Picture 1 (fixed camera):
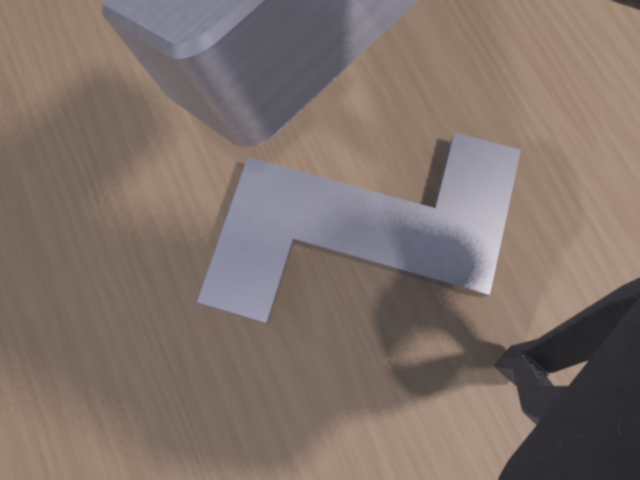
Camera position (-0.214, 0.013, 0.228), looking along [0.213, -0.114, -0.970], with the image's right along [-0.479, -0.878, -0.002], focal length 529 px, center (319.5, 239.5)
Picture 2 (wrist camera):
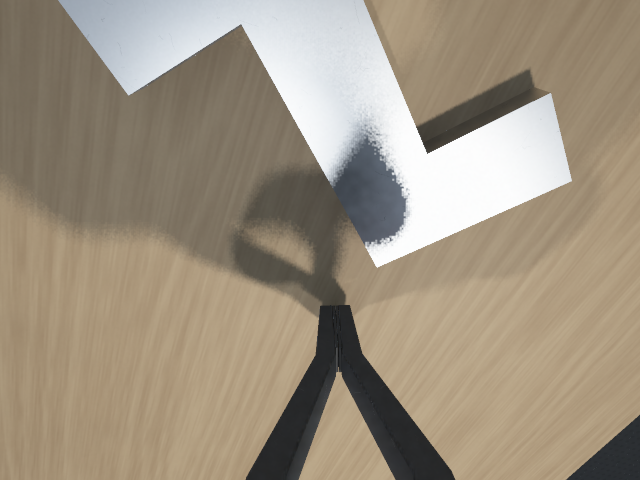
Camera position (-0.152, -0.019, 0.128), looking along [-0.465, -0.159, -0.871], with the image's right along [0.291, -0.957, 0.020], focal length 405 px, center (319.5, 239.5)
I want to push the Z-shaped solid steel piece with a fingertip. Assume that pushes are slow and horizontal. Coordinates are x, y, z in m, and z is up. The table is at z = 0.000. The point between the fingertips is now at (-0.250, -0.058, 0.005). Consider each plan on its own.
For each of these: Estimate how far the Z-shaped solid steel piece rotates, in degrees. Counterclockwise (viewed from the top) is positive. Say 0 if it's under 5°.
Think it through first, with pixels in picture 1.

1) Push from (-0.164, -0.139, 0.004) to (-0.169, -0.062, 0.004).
Center of mass: (363, 226)
Path: (556, 112) to (419, 197)
Looking along the push, its line passes 0.002 m left of the center of mass.
The fingertip meets that side 41° from head-on, so it slides along it, and the force ends up left of the center of mass.
That turns it clockwise.
Answer: -14

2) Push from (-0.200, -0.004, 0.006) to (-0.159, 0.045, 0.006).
Center of mass: (363, 226)
Path: (340, 322) to (192, 291)
Looking along the push, its line passes 0.043 m left of the center of mass.
Pushing on the left turns it clockwise.
Answer: -24

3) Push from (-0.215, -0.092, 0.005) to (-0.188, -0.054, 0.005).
Center of mass: (363, 226)
Path: (535, 253) to (427, 240)
Looking along the push, its line passes 0.003 m left of the center of mass.
That leaves almost no lever to turn it.
Answer: 0

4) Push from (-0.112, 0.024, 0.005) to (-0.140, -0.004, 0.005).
Center of mass: (363, 226)
Path: (188, 177) to (274, 201)
The line of the push goes through the center of mass.
That leaves almost no lever to turn it.
Answer: 0

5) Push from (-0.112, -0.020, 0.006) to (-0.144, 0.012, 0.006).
Center of mass: (363, 226)
Path: (276, 132) to (245, 224)
Looking along the push, its line passes 0.050 m right of the center of mass.
Pushing on the right turns it counterclockwise.
Answer: 24

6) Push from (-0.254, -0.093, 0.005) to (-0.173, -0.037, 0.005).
Center of mass: (363, 226)
Path: (590, 333) to (375, 230)
Looking along the push, its line passes 0.001 m right of the center of mass.
That leaves almost no lever to turn it.
Answer: 0

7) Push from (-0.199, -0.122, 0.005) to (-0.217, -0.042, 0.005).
Center of mass: (363, 226)
Path: (570, 189) to (439, 314)
Looking along the push, its line passes 0.049 m left of the center of mass.
Pushing on the left turns it clockwise.
Answer: -19

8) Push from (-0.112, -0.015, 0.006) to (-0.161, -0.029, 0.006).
Center of mass: (363, 226)
Path: (266, 137) to (347, 214)
Looking along the push, its line passes 0.001 m right of the center of mass.
The fingertip meets that side 61° from head-on, so it slides along it, and the force ends up right of the center of mass.
That turns it counterclockwise.
Answer: 18
